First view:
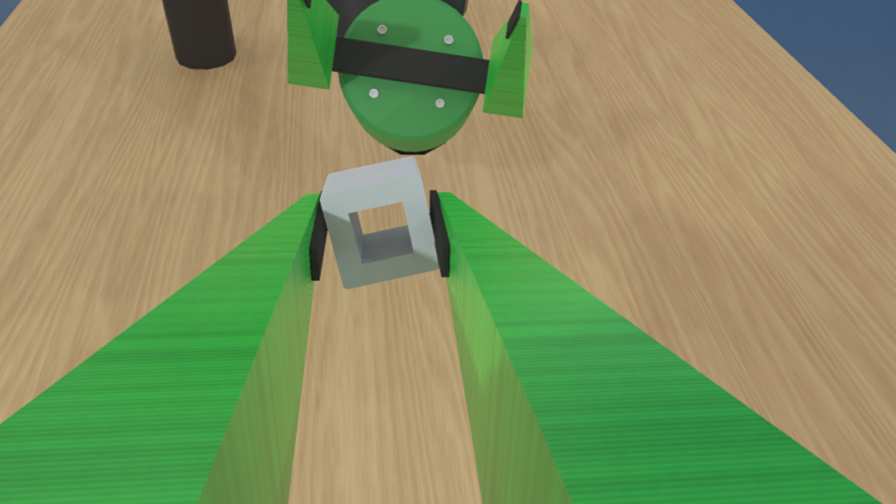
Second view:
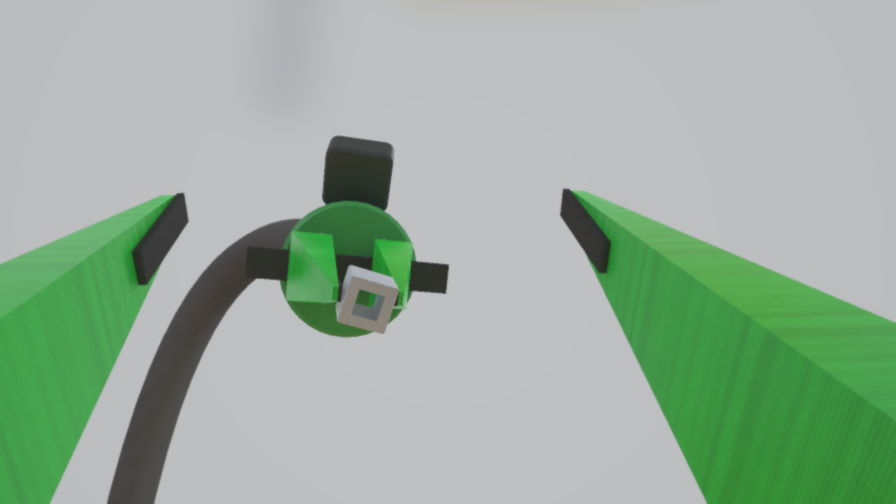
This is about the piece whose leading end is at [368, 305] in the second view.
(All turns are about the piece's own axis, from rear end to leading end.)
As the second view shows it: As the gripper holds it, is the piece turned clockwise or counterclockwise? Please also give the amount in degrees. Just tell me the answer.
clockwise, 11.7 degrees
